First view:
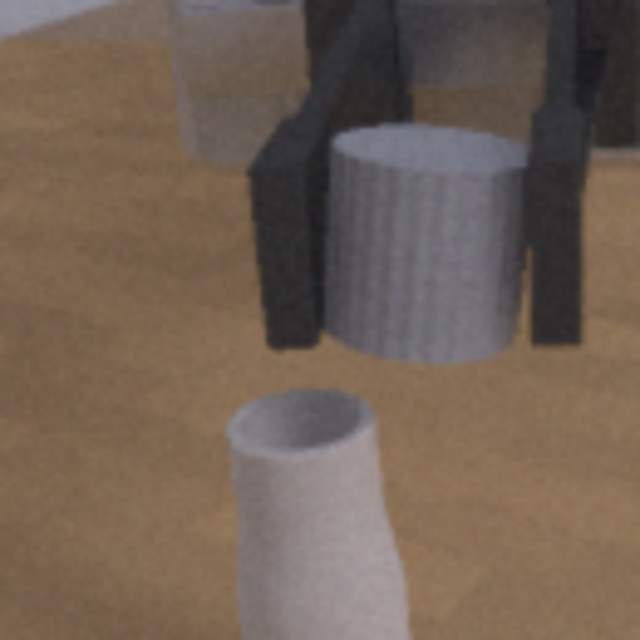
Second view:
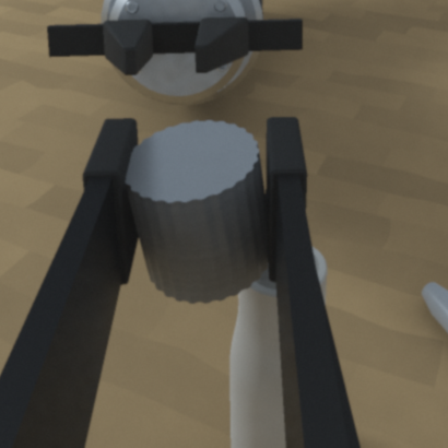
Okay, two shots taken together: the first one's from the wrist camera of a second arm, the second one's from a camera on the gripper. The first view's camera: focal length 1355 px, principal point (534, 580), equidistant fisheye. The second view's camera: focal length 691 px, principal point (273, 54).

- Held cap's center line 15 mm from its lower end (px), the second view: (198, 195)
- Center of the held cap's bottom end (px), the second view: (210, 254)
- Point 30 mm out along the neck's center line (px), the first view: (276, 199)
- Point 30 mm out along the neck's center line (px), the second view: (285, 145)
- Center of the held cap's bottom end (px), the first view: (419, 327)
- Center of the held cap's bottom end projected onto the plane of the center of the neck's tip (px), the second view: (211, 291)
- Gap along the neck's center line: 9.4 mm
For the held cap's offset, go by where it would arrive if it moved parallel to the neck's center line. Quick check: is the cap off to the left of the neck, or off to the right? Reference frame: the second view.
It's off to the left.
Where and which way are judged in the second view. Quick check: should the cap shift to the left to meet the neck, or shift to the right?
It should shift to the right.
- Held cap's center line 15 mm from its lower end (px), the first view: (429, 216)
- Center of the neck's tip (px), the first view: (300, 420)
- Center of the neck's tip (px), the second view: (282, 264)
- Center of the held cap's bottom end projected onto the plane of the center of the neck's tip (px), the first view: (423, 391)
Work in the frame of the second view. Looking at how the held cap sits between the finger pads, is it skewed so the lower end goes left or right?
Right
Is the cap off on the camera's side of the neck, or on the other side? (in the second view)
the camera's side
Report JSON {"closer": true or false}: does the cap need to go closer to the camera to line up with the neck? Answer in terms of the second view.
{"closer": false}
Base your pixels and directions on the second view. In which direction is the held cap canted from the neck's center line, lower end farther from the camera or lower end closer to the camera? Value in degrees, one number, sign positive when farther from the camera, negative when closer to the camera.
+4.3
